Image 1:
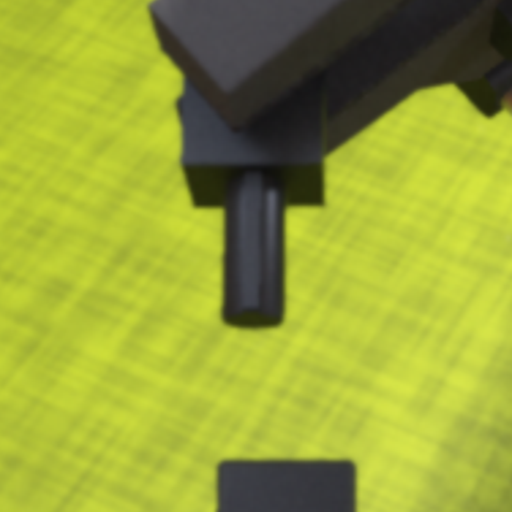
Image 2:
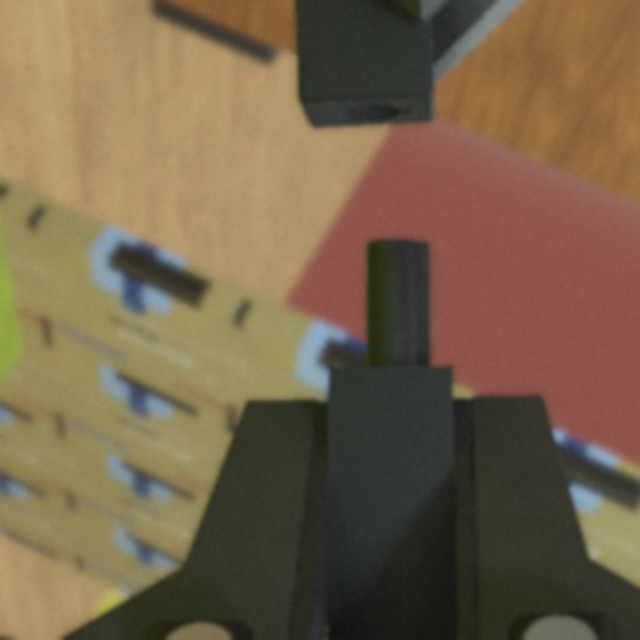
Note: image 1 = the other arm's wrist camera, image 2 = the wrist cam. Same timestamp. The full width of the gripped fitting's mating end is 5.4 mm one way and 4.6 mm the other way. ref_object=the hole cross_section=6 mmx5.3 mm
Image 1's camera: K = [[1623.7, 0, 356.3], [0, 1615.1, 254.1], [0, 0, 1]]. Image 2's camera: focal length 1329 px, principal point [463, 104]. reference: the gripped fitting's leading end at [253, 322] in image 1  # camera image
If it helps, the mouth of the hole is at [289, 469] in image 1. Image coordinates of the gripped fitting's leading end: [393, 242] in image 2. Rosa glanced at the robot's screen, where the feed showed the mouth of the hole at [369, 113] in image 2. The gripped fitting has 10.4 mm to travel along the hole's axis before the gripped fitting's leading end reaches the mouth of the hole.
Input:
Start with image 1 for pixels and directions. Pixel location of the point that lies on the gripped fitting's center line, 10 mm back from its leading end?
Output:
[255, 191]
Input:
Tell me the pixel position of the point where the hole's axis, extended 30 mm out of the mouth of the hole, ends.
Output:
[294, 75]
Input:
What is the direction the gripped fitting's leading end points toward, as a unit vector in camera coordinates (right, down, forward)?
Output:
[0.00, 0.95, -0.30]
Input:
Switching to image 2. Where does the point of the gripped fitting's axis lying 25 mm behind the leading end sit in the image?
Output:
[394, 560]
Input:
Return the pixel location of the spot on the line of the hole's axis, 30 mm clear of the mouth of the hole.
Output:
[384, 489]
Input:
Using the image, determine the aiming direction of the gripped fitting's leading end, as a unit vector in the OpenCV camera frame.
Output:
[-0.02, -0.97, 0.25]
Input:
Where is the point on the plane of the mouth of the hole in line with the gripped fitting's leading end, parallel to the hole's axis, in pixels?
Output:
[387, 120]
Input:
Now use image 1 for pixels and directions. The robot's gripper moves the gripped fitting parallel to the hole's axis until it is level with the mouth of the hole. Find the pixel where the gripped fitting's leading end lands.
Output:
[250, 466]
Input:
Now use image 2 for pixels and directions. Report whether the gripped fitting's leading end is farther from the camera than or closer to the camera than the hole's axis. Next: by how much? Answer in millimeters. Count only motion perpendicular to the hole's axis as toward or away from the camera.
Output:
farther, 2.6 mm
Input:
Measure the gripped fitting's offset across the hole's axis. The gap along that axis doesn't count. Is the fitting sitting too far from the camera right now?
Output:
Yes
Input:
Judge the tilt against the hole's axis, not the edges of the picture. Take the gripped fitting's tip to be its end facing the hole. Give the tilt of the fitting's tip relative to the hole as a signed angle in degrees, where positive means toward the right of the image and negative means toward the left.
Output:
+2.2°
